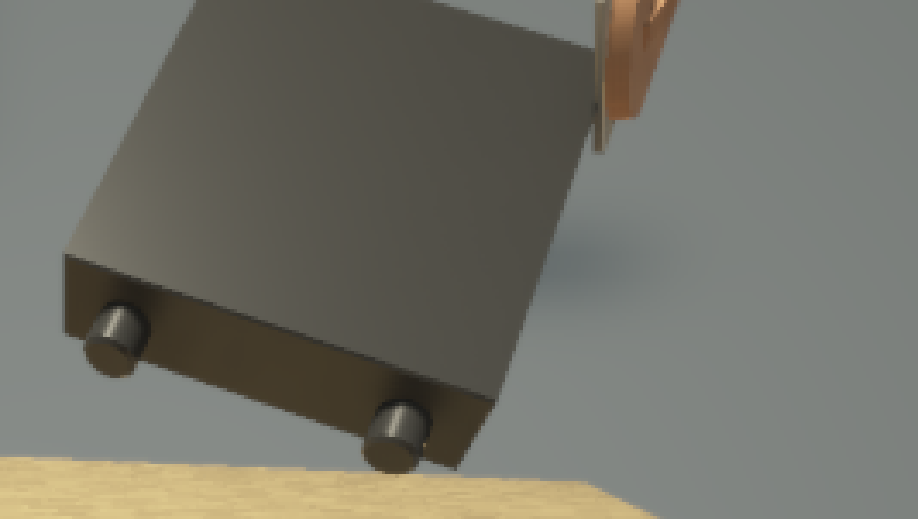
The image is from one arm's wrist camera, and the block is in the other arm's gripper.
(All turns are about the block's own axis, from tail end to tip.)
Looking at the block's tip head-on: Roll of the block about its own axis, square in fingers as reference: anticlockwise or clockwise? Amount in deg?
Clockwise, 25 deg
